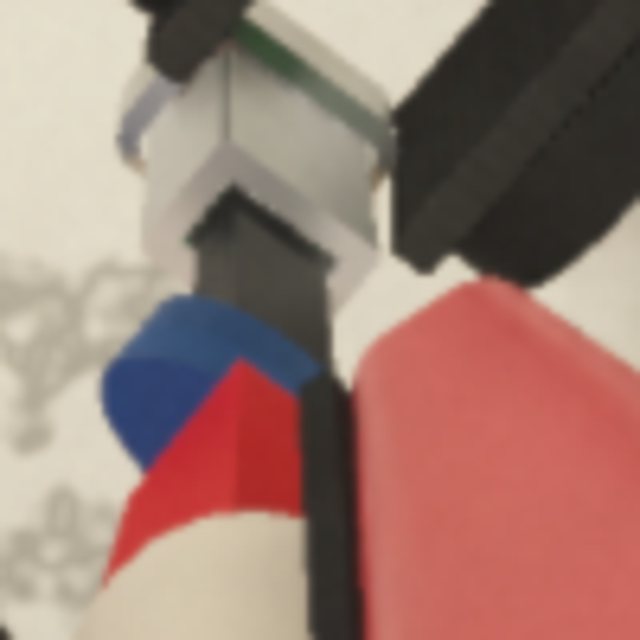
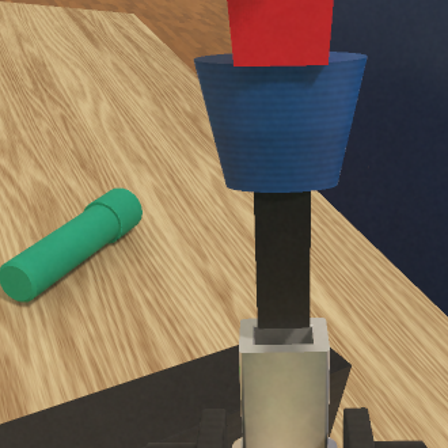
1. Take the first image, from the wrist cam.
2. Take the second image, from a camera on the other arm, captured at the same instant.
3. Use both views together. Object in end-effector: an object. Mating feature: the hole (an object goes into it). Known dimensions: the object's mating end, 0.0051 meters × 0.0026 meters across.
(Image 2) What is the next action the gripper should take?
It's lined up and straight, so guide it straight in.
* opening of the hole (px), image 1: (260, 251)
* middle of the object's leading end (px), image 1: (260, 262)
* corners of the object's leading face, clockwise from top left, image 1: (232, 203), (326, 274), (288, 320), (194, 250)
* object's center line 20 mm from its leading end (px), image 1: (266, 432)
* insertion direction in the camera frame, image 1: [0.02, -0.20, 0.98]
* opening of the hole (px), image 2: (283, 334)
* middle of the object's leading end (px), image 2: (283, 321)
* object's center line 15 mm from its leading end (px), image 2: (281, 177)
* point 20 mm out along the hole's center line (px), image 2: (281, 139)
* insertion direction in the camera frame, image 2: [0.02, 0.90, 0.43]
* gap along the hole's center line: 1.5 mm
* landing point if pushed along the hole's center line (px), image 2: (283, 334)
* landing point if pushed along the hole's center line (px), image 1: (260, 251)

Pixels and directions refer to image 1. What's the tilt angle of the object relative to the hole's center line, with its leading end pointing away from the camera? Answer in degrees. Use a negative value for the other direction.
0
